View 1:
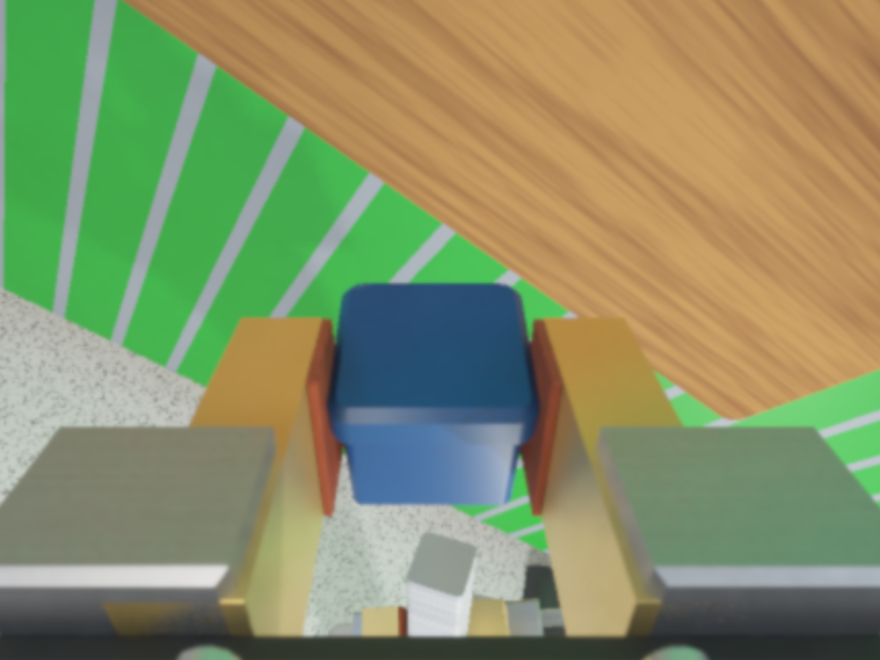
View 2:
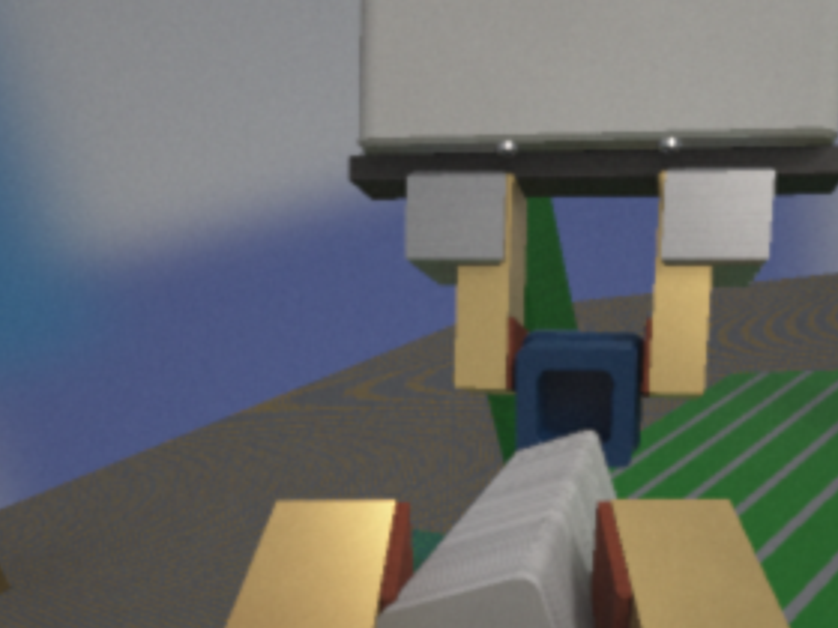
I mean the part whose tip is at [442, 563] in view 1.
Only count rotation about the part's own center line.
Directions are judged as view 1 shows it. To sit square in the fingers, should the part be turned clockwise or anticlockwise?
anticlockwise
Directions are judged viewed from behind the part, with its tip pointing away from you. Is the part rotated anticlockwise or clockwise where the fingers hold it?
anticlockwise
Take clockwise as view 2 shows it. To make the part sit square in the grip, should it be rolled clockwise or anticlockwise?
clockwise
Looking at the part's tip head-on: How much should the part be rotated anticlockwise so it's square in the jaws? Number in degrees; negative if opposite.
18
